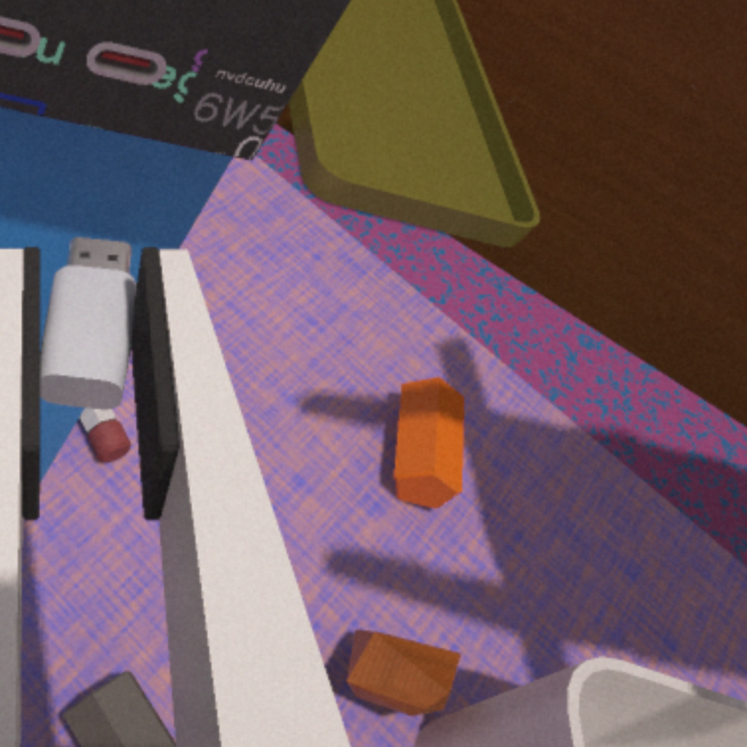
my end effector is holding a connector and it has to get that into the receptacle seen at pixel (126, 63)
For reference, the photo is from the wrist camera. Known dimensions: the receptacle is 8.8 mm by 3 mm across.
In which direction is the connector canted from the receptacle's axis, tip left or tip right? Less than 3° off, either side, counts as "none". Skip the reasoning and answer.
right

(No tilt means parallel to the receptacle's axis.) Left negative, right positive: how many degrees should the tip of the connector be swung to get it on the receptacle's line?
-8°

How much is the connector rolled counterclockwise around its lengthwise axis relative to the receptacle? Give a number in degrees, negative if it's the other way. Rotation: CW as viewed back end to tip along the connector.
15

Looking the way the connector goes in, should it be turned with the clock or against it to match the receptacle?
With it

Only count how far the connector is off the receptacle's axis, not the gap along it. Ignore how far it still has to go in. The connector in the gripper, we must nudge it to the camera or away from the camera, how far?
To the camera, 13.0 mm.

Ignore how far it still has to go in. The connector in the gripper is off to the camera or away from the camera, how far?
Away from the camera, 13.0 mm.

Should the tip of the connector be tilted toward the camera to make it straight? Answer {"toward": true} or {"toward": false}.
{"toward": true}

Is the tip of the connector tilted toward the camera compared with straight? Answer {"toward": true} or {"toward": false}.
{"toward": false}
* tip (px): [100, 244]
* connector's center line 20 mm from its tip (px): [83, 364]
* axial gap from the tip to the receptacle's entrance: 20.6 mm
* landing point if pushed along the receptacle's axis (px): [95, 140]
